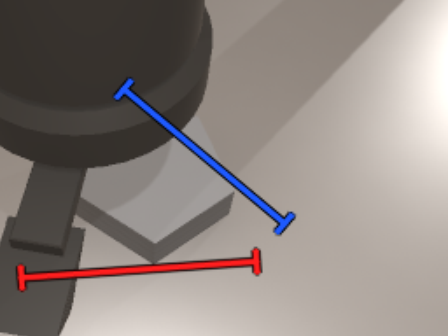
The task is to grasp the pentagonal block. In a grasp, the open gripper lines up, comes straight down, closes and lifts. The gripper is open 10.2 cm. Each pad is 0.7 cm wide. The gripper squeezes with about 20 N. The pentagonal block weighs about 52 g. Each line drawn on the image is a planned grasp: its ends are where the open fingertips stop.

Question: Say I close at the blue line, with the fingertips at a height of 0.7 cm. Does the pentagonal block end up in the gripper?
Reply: No
